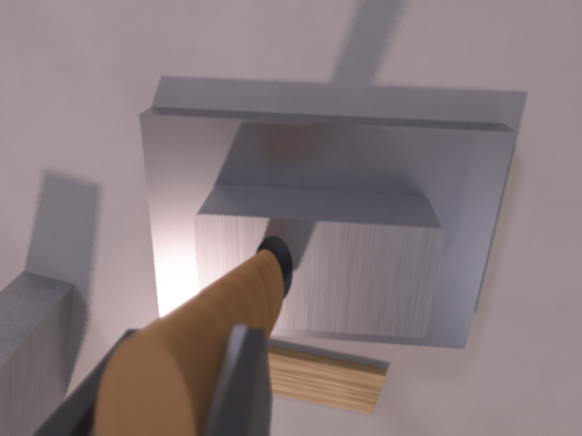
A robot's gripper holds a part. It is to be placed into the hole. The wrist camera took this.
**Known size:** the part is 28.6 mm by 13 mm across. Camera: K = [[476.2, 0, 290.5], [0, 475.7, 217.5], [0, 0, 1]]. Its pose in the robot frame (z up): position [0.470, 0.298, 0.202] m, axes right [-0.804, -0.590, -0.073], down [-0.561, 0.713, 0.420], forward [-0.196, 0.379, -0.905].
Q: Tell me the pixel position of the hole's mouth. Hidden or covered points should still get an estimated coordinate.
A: [273, 271]
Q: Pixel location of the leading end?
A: [266, 288]
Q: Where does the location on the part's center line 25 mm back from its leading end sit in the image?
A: [255, 301]
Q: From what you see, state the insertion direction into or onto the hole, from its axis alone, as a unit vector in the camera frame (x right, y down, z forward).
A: [0.07, -0.42, 0.90]
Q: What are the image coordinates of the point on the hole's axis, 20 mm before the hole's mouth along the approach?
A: [266, 301]
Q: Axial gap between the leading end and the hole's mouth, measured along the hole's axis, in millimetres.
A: 10 mm
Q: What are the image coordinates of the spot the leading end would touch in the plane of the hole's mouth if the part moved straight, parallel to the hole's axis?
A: [269, 273]
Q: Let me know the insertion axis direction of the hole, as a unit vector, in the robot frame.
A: [0.00, 0.00, -1.00]
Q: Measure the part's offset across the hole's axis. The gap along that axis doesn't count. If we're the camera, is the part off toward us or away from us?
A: away from us
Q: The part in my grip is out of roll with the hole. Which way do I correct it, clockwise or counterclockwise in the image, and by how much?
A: Clockwise, by 6°.
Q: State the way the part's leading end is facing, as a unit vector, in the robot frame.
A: [-0.24, 0.31, -0.92]
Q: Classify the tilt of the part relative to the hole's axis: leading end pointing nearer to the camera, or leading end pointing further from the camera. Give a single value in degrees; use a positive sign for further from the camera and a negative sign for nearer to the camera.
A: 23
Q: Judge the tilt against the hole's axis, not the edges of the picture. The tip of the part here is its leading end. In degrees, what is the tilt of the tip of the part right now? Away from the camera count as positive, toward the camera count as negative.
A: +23°
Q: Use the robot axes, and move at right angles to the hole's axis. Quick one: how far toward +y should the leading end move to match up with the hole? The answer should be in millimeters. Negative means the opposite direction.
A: -2
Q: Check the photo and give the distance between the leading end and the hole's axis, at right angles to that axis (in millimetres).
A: 2 mm
